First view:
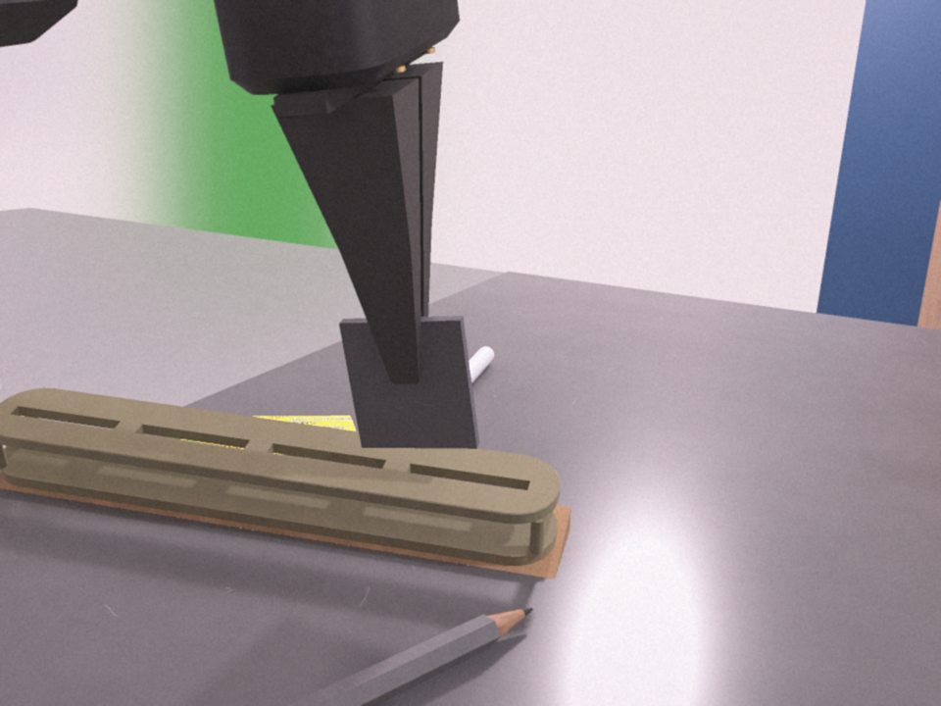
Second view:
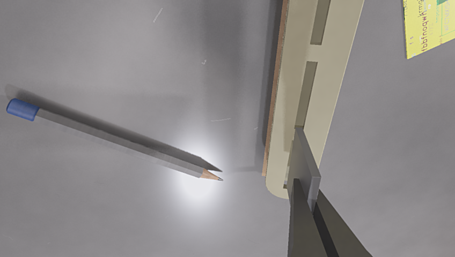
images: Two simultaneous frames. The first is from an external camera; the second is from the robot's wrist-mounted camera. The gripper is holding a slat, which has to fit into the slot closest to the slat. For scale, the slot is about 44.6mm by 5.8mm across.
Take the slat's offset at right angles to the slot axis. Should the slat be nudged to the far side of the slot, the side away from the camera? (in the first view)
No

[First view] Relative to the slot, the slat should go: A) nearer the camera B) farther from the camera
A

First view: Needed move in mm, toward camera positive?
3 mm

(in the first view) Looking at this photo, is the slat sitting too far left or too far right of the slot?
It's sitting too far left.

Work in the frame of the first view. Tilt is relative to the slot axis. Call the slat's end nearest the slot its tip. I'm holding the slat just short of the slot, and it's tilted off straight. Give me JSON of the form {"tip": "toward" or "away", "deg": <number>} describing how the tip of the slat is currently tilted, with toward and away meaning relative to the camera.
{"tip": "toward", "deg": 8}

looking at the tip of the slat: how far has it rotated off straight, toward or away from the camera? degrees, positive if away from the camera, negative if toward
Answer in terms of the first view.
-8°

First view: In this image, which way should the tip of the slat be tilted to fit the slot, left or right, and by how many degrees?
Left, 7 degrees
